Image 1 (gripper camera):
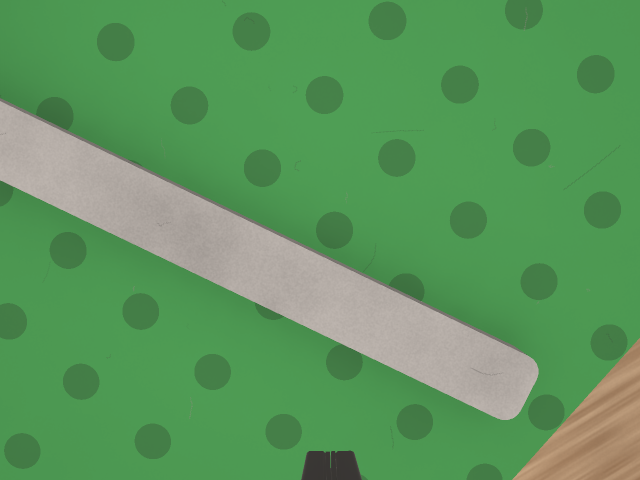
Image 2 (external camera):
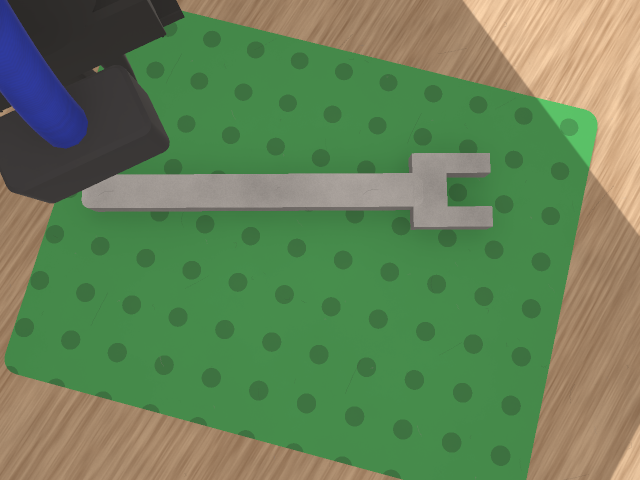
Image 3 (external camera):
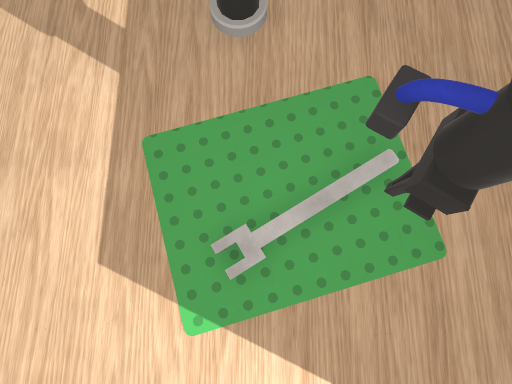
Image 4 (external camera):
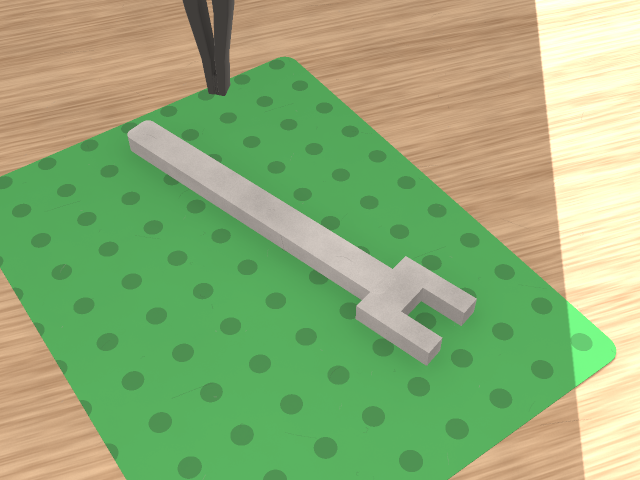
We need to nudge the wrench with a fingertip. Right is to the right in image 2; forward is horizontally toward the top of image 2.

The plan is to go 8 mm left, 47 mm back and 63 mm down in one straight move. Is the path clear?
No.
